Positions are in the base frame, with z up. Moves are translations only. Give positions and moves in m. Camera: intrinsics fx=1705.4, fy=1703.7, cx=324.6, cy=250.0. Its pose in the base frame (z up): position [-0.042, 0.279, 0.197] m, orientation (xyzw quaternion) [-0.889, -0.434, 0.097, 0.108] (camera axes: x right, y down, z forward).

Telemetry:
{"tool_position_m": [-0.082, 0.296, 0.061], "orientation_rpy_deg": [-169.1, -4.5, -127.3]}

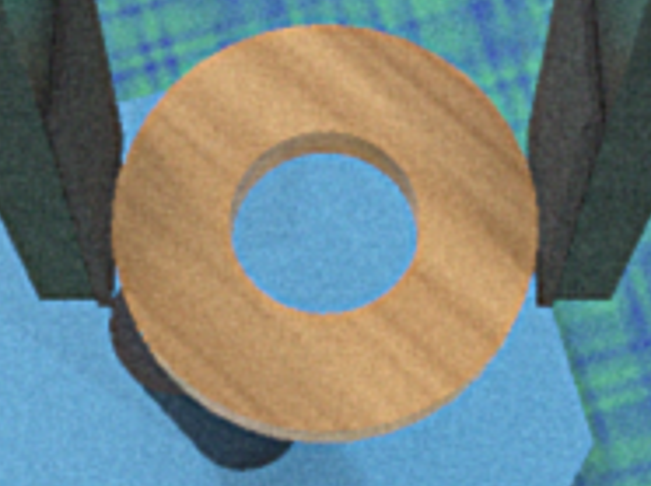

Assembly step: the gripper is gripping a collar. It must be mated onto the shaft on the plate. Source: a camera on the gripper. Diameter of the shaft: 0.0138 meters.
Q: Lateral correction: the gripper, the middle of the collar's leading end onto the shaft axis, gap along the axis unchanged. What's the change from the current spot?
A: [-0.005, -0.013, 0.000]
